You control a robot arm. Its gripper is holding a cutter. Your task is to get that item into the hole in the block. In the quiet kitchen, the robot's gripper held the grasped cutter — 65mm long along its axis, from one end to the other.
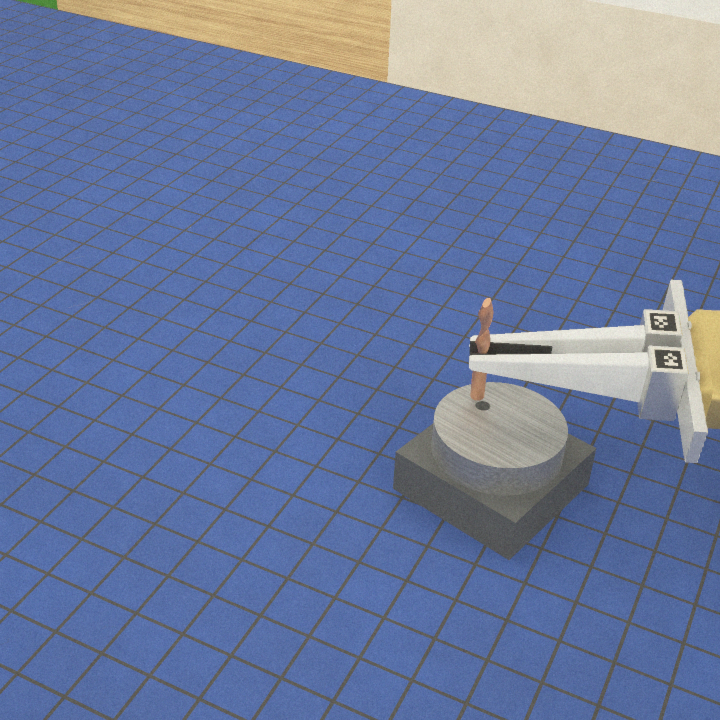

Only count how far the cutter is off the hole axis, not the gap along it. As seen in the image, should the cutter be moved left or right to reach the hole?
Right
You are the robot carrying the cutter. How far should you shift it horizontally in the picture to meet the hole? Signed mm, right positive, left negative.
+3.5 mm
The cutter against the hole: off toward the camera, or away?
away
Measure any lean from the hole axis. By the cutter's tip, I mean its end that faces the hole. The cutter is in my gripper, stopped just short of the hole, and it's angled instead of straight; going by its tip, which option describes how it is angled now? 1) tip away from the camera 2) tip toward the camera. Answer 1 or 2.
1
